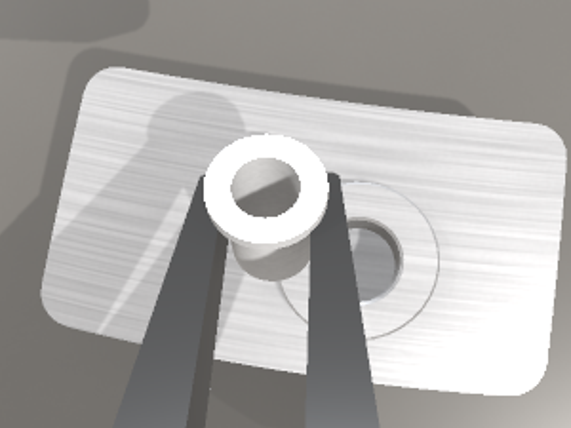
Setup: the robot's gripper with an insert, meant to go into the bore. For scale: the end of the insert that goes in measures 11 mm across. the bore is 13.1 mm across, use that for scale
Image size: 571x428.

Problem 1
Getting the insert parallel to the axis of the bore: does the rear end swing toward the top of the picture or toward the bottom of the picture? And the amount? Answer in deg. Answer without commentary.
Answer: down, 20.0°

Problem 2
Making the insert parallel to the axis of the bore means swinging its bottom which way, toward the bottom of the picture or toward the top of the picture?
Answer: up

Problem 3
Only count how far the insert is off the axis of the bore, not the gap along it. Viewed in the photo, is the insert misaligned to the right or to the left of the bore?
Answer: Left

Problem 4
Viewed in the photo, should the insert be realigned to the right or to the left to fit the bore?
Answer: Right

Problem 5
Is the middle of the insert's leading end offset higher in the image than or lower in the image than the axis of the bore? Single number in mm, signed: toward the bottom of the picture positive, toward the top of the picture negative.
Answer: -1.5

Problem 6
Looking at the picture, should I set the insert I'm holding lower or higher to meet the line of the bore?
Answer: lower

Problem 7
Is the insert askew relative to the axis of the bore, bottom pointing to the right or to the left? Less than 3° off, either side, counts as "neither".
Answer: neither

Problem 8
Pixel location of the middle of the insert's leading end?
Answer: [273, 244]

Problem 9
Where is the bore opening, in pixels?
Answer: [358, 260]

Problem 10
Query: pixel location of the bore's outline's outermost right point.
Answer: [400, 260]

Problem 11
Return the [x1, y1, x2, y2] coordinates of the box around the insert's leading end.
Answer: [232, 209, 313, 281]

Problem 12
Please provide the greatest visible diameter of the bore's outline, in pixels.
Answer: 85 px

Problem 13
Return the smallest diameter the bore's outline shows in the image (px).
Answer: 82 px

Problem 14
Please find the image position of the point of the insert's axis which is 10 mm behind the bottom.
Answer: [269, 213]

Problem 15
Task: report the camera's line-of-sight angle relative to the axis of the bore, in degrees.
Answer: 2.7°

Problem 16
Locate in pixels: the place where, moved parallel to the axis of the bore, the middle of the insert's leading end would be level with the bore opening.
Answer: [282, 251]
